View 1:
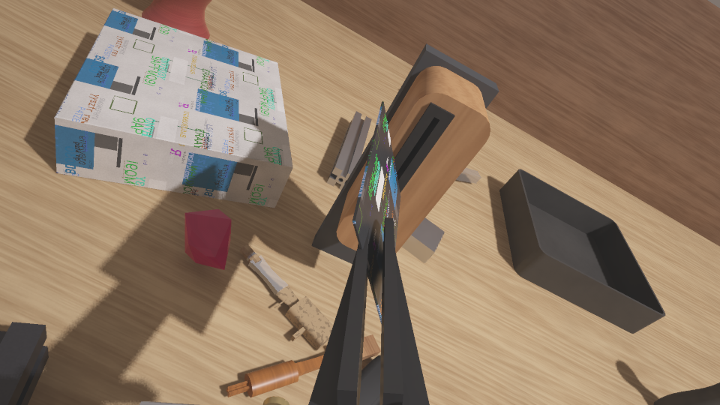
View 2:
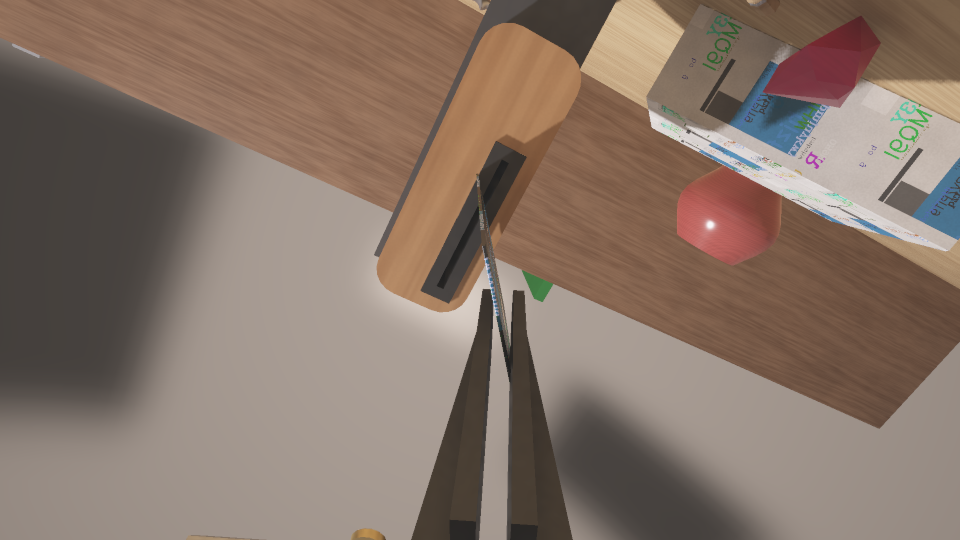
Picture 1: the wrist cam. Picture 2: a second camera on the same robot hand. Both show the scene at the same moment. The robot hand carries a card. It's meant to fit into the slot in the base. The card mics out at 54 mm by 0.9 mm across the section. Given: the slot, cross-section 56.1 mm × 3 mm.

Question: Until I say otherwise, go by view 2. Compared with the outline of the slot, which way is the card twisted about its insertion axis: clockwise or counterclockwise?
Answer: It's twisted counterclockwise.

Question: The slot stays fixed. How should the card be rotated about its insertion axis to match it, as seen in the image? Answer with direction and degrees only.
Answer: clockwise 38 degrees

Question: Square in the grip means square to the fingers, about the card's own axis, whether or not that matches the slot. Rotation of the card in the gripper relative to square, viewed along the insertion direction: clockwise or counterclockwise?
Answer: Counterclockwise

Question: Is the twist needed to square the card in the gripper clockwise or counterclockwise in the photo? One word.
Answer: clockwise

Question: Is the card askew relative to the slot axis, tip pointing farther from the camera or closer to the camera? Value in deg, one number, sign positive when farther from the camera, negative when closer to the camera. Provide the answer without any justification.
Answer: 0

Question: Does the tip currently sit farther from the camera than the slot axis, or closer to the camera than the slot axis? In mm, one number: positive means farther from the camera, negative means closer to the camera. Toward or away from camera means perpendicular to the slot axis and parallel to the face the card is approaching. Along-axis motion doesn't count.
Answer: 6.4

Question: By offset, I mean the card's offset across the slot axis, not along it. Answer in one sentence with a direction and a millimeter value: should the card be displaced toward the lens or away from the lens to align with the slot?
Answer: It should be displaced 6.4 mm toward the lens.

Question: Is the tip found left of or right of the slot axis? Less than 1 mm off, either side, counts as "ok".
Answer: right
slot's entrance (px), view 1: [406, 163]
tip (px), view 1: [392, 152]
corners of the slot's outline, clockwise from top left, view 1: [434, 117], [440, 120], [383, 202], [378, 200]
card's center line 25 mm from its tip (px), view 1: [387, 180]
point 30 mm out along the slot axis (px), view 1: [403, 198]
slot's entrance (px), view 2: [471, 227]
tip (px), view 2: [490, 241]
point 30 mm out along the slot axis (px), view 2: [471, 252]
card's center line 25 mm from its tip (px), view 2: [493, 263]
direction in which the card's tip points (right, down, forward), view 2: [-0.02, -0.35, 0.94]
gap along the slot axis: 0.1 mm
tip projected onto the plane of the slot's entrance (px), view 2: [490, 241]
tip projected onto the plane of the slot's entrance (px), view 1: [392, 152]
